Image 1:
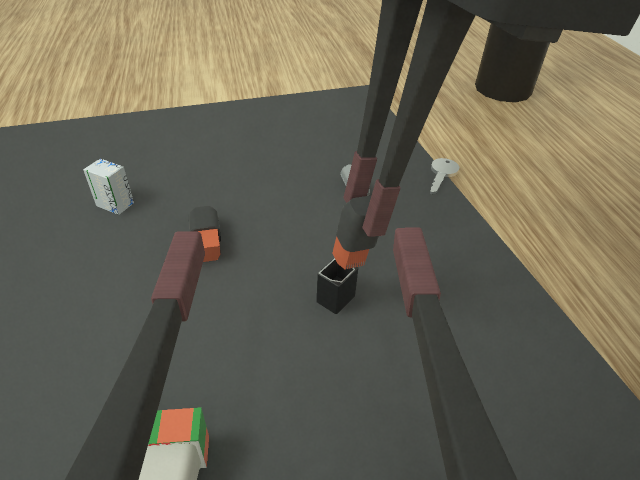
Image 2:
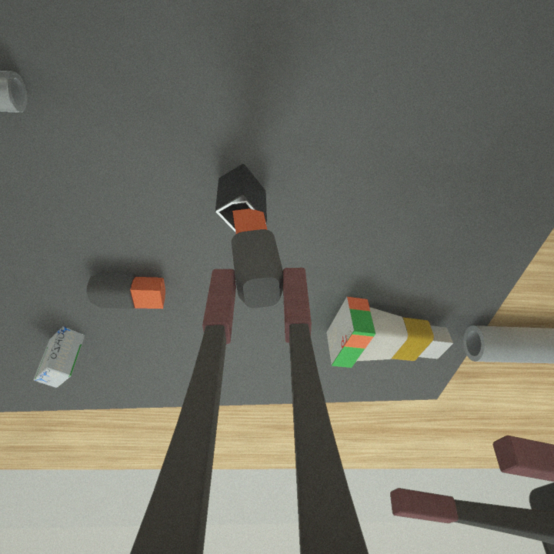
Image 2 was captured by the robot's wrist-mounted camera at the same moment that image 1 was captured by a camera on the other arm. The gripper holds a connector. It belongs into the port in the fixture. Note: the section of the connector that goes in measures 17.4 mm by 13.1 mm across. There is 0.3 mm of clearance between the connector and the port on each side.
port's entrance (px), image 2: (241, 217)
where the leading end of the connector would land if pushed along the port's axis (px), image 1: (348, 272)
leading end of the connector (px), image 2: (249, 225)
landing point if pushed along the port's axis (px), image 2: (249, 208)
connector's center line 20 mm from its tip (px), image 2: (254, 253)

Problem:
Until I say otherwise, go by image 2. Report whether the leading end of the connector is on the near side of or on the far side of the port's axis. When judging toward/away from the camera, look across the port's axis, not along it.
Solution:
near side

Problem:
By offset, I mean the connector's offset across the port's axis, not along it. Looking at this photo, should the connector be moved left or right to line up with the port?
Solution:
It should be moved left.

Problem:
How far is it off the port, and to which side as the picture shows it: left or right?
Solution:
3.7 mm to the right
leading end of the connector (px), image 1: (350, 259)
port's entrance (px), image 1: (338, 270)
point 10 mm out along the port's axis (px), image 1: (339, 258)

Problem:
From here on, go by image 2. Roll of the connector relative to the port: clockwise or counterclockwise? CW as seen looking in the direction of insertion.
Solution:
clockwise

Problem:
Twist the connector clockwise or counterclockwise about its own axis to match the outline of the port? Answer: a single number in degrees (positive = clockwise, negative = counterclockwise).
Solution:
-31

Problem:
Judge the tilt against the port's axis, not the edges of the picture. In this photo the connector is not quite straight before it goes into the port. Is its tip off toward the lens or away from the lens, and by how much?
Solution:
Away from the lens, 5°

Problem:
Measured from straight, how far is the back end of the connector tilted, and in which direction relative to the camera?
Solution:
5°, toward the camera
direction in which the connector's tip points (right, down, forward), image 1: [-0.14, 0.67, 0.73]
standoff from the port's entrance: 11.7 mm
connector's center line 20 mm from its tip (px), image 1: (356, 236)
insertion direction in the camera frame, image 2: [-0.04, -0.73, 0.68]
